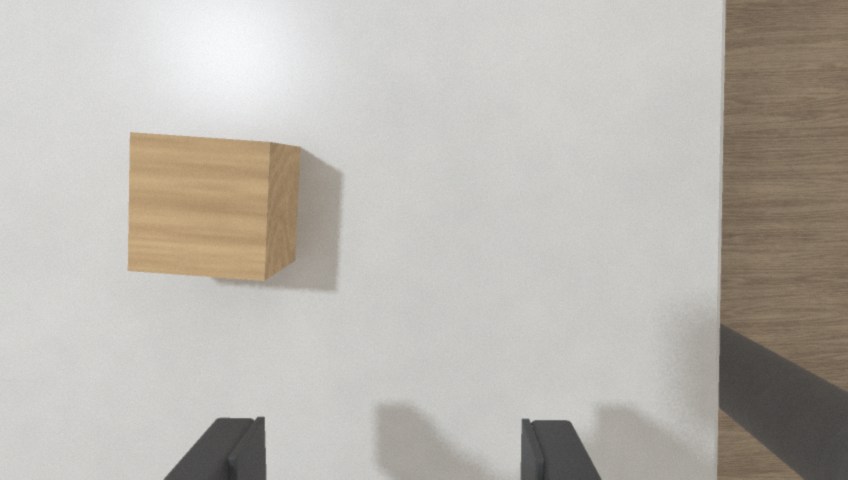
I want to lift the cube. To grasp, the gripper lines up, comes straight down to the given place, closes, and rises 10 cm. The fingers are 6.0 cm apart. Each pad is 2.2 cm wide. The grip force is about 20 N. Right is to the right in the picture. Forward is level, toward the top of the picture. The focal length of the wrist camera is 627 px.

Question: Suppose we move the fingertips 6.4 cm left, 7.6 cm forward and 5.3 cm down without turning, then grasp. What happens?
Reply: It's held firmly, and lifts cleanly.
